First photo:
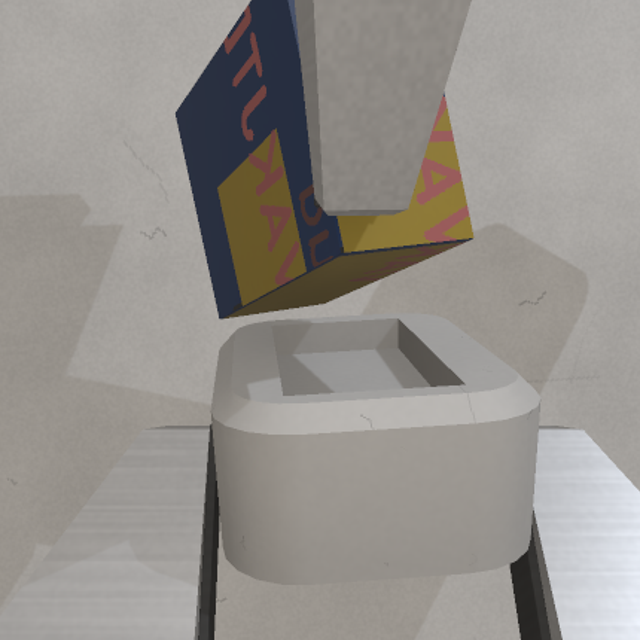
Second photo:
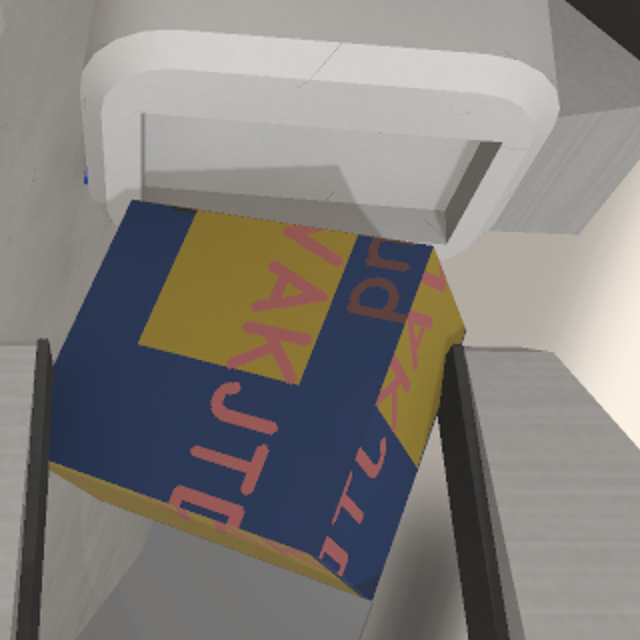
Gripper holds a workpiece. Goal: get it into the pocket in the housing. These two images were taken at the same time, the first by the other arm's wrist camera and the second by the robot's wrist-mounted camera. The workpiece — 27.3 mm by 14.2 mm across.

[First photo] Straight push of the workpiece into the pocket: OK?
Not yet. Tilt the workpiece's rear end 11 deg right and 17 deg to the near side, pivoting on its leading end. Twist it 26 deg clockwise, as seen from its rear end. Shift the workpiece 1.9 mm right. Then slide it straight in.
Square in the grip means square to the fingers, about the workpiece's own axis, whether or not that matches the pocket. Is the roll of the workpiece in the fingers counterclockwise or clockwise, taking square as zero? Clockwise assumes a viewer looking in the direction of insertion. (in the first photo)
Counterclockwise
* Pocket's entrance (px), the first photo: (351, 349)
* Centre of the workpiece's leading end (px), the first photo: (331, 284)
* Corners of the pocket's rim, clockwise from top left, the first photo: (271, 325), (398, 318), (466, 384), (283, 396)
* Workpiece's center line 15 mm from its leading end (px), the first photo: (300, 138)
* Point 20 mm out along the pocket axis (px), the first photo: (347, 145)
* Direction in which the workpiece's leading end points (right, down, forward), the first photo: [0.21, 0.98, 0.03]
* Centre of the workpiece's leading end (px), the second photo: (296, 262)
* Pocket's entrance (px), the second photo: (306, 184)
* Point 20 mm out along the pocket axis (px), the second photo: (300, 396)
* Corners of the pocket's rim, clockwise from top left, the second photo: (140, 113), (502, 142), (446, 244), (141, 219)
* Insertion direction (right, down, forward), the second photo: [0.09, -0.90, 0.43]
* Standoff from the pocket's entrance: 6.9 mm
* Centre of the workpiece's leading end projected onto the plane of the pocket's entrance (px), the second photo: (298, 196)
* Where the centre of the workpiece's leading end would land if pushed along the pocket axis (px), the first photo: (332, 350)
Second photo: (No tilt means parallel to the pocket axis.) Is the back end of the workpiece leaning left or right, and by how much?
Left, 19°
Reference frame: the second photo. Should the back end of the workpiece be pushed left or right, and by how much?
Right, 19°
